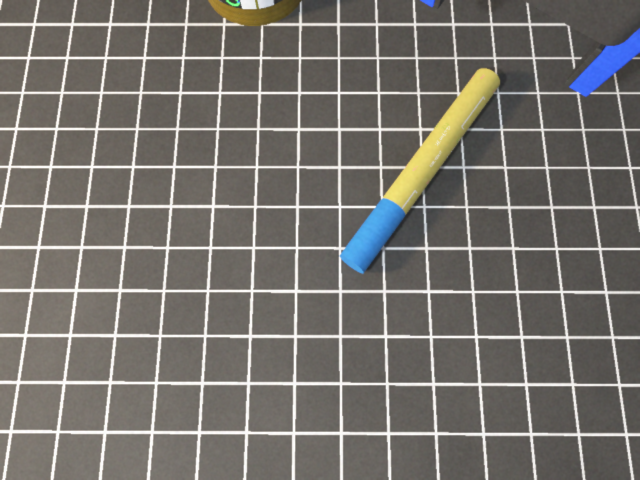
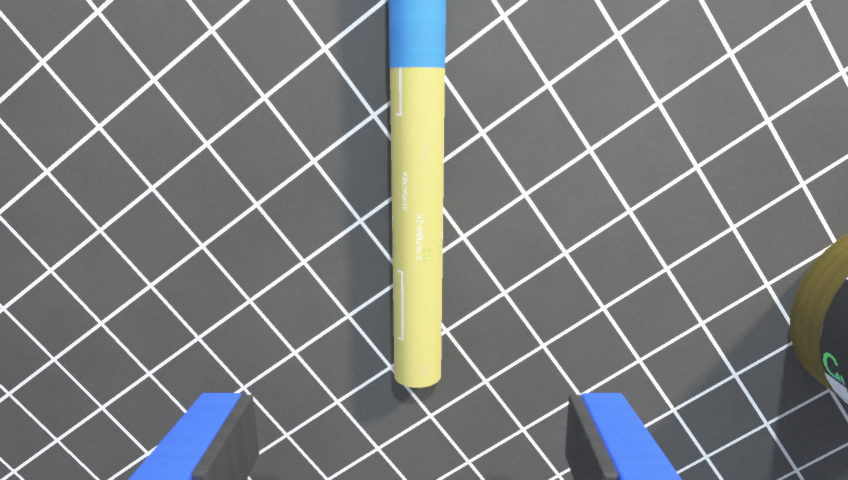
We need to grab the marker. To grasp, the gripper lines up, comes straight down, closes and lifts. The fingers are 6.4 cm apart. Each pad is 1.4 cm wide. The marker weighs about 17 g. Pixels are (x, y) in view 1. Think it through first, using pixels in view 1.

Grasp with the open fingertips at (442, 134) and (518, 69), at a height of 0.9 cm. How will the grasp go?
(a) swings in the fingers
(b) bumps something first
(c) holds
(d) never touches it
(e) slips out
Way in: a finger hits the marker at (445, 134).
Answer: b
